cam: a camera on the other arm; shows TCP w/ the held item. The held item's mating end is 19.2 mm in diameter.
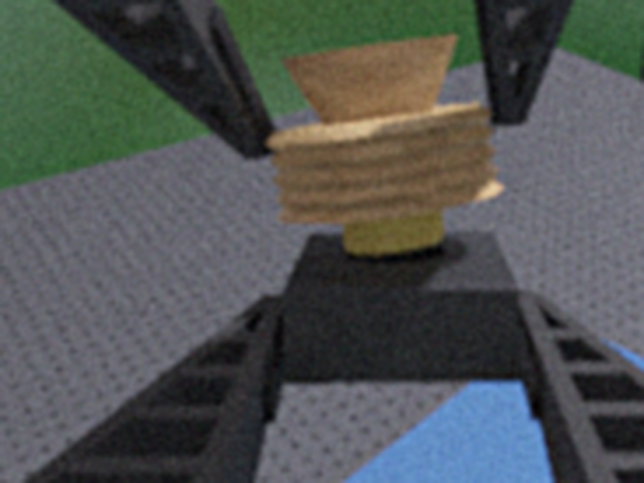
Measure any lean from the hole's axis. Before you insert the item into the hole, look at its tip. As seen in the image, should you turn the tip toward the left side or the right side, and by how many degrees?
The left side, 7 degrees

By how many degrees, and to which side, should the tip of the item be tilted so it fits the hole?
7° to the left

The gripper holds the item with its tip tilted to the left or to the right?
The tip is tilted to the right.
